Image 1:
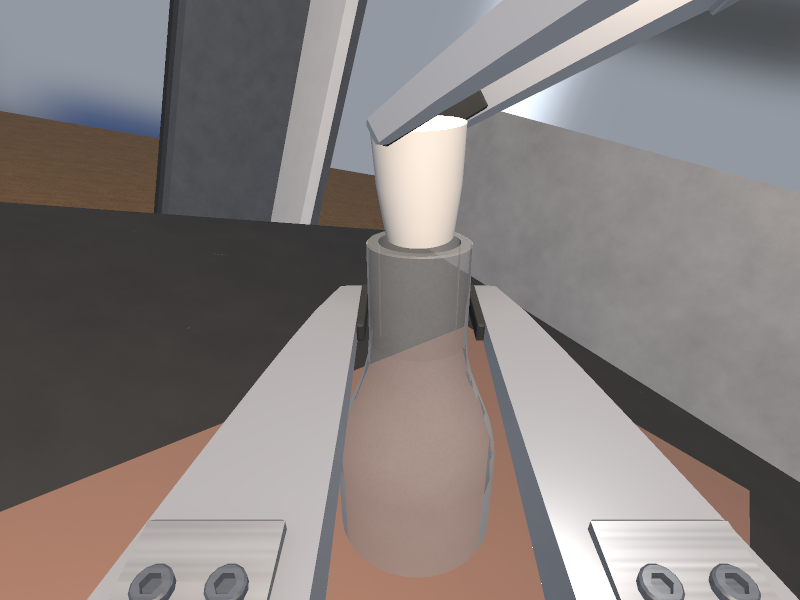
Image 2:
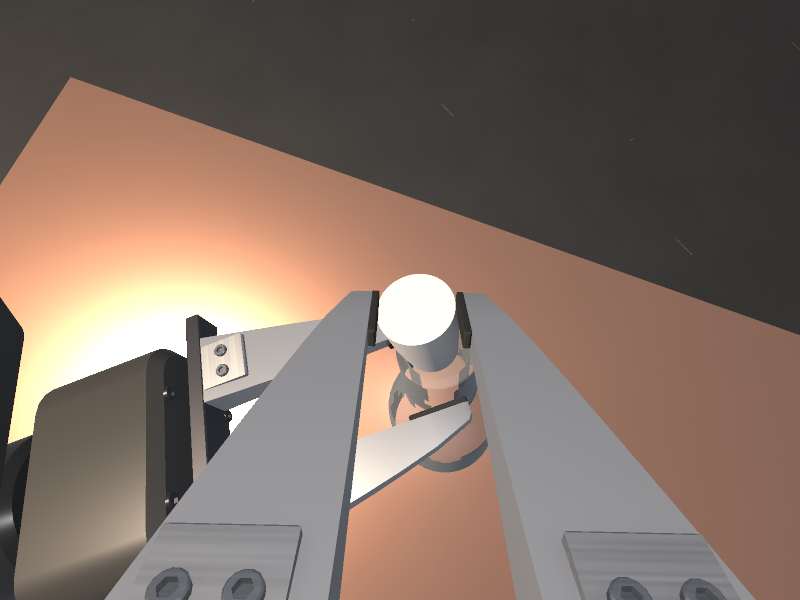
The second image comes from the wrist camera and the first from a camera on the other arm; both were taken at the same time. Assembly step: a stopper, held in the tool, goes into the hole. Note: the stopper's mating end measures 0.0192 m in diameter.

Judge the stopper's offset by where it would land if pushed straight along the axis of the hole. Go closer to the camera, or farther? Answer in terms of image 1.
Farther.
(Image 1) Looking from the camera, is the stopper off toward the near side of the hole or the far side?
Near side
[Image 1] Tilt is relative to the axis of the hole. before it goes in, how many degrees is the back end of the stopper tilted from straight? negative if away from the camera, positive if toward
+6.9°
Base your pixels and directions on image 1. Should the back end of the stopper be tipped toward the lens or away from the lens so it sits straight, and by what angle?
Away from the lens, 6.9°
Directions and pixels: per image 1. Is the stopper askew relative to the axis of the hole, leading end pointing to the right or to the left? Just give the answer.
Right
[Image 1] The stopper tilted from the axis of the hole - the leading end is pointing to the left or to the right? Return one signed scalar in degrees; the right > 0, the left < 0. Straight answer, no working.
1.9
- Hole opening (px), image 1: (419, 240)
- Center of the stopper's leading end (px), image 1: (419, 235)
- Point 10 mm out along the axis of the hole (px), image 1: (420, 199)
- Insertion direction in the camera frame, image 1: [0.00, 0.92, 0.40]
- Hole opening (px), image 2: (437, 347)
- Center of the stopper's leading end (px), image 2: (431, 346)
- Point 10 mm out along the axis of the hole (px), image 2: (436, 333)
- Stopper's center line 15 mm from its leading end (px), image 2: (422, 325)
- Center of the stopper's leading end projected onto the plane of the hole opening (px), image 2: (432, 349)
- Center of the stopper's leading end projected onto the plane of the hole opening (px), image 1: (419, 242)
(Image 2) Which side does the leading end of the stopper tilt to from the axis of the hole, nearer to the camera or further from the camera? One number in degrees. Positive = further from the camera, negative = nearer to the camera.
-0.6
